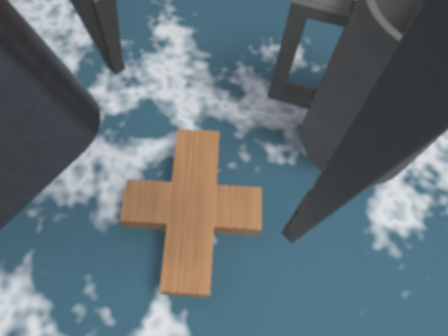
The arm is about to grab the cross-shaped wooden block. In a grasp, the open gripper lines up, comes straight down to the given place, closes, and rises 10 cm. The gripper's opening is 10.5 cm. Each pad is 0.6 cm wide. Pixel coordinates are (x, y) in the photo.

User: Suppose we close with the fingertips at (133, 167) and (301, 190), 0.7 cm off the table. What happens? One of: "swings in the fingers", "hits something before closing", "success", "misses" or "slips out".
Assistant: success
